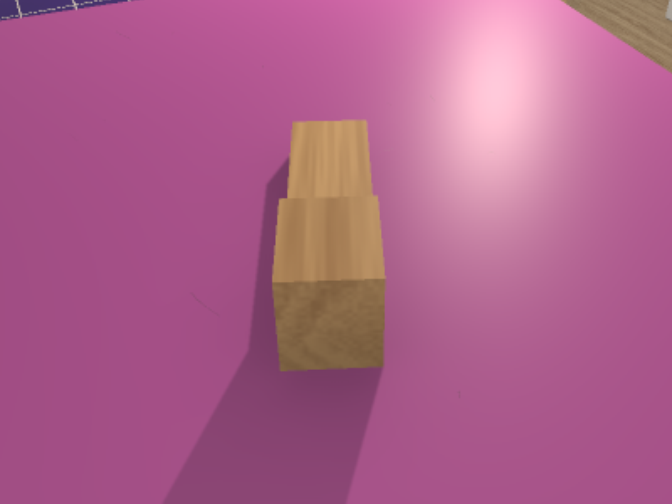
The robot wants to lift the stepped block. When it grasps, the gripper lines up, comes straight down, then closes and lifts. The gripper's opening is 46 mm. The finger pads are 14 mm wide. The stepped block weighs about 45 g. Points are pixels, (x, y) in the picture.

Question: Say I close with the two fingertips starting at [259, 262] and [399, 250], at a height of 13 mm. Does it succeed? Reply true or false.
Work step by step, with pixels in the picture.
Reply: Way in: clear.
The fingers overlap it by 24 mm from their tips.
Width at the pads: 31 mm
Once gripped, the pads press on it head-on.
Weight: about 45 g
Center of mass: [330, 236], 10 mm horizontally from the middle of where it's gripped
The pads can hold that.
Answer: true
